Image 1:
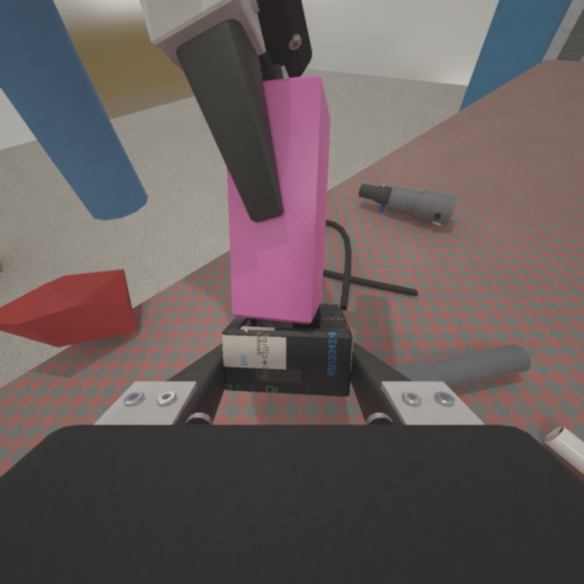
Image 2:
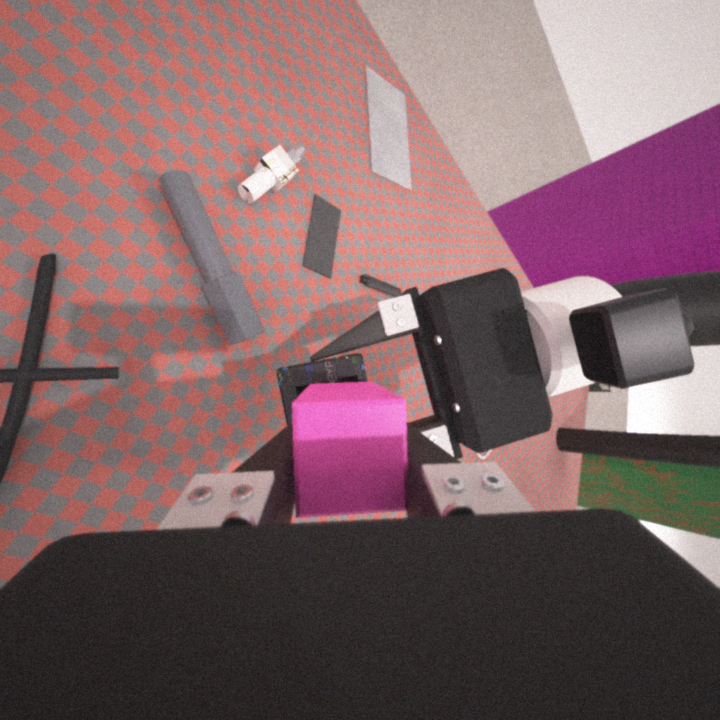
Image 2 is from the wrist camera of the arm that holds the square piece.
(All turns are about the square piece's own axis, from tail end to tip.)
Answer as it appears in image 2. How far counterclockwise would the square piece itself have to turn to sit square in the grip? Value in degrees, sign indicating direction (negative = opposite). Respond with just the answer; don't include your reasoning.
0
